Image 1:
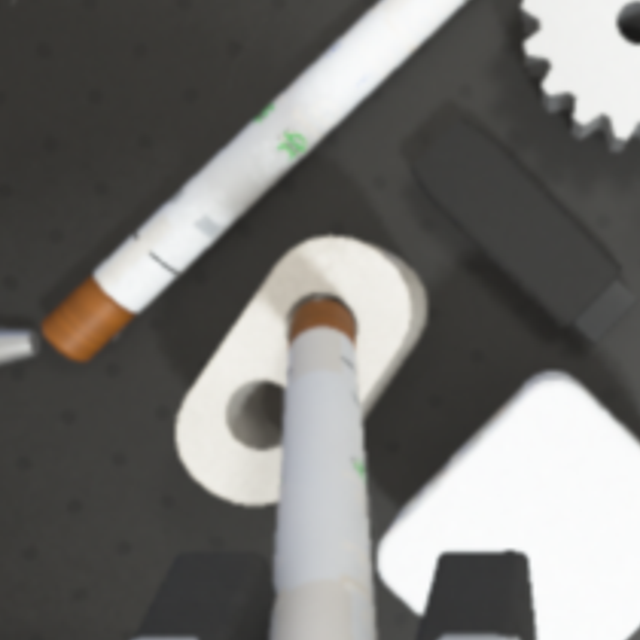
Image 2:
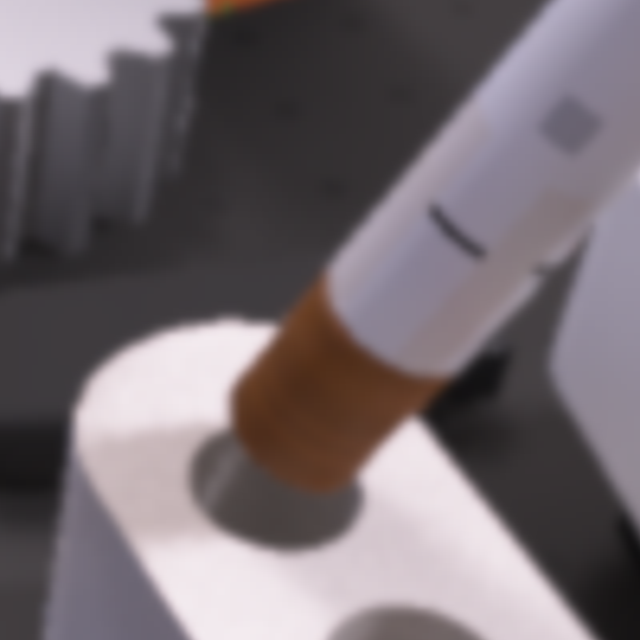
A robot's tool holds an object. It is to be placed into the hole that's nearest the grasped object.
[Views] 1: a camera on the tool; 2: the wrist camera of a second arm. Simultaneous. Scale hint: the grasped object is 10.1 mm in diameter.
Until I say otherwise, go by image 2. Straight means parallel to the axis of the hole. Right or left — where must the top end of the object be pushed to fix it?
It must be pushed to the left.

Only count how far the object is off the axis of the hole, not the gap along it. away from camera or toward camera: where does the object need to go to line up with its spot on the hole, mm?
toward camera, 0.9 mm
